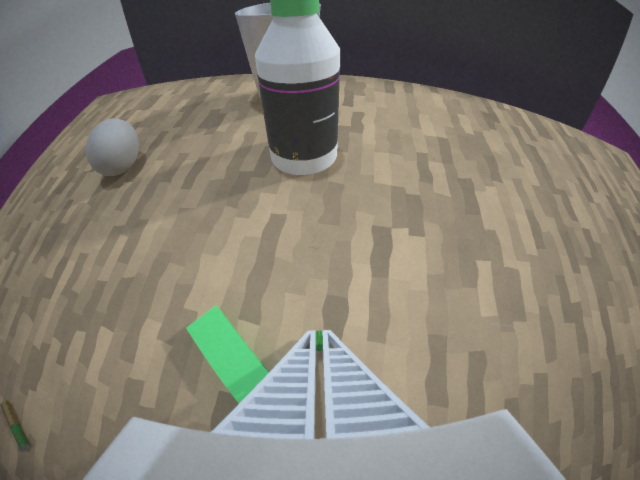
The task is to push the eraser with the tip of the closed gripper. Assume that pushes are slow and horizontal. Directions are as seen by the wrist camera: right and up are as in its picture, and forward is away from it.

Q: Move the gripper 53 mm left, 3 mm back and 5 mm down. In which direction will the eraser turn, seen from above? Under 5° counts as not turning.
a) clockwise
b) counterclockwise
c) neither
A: b

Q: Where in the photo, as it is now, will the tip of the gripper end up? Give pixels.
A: (223, 341)

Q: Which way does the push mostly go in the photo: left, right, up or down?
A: left
